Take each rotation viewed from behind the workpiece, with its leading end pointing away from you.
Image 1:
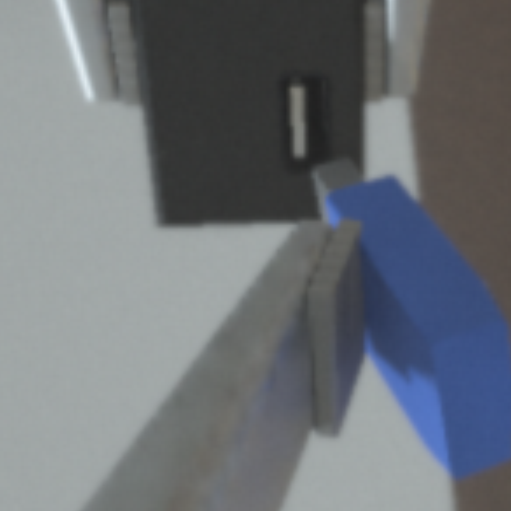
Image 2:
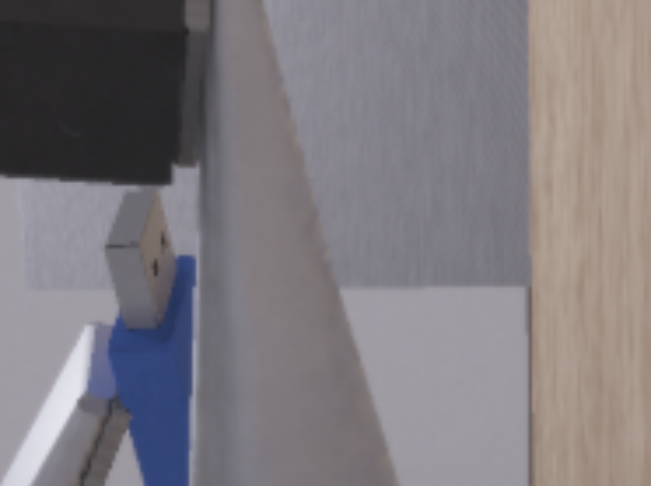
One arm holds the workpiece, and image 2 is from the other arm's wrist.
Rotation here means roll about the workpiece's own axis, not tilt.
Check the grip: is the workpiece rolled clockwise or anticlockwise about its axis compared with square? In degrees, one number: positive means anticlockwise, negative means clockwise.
8
